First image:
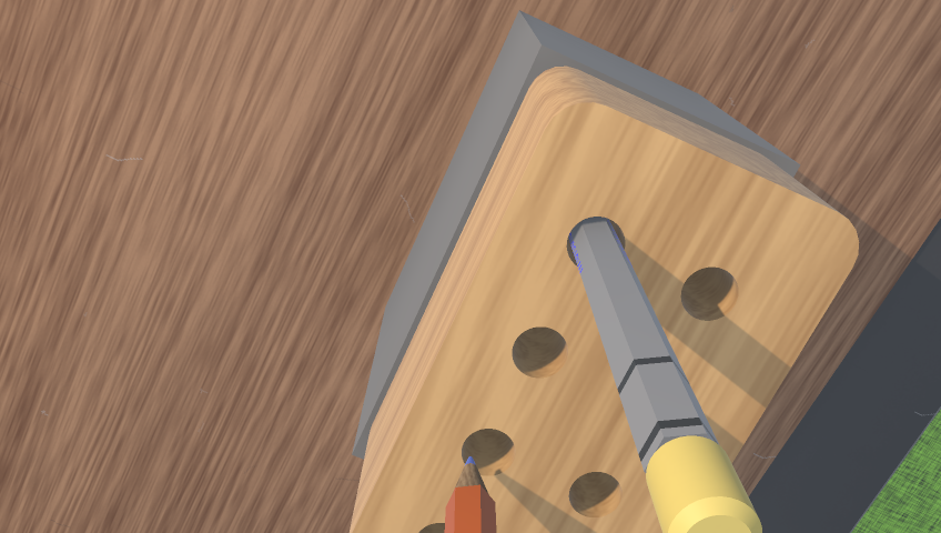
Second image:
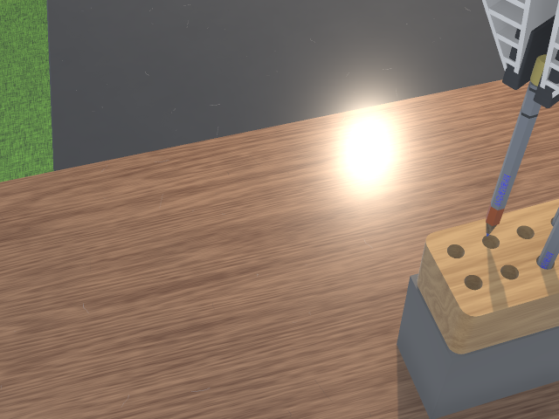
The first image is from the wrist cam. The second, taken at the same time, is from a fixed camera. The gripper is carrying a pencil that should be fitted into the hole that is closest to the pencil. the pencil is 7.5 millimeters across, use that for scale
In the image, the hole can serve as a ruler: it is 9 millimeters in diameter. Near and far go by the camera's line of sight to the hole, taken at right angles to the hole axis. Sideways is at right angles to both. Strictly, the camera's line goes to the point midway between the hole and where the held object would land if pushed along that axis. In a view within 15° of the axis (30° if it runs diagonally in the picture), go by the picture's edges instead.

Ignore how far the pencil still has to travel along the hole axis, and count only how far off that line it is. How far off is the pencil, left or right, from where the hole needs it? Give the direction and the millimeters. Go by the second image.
2.7 mm left
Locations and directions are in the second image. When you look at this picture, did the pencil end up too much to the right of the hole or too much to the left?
left
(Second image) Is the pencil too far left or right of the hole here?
left
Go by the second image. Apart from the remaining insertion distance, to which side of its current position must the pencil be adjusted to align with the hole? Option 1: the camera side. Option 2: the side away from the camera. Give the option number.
1
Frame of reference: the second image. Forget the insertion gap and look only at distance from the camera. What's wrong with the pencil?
Too far from the camera.
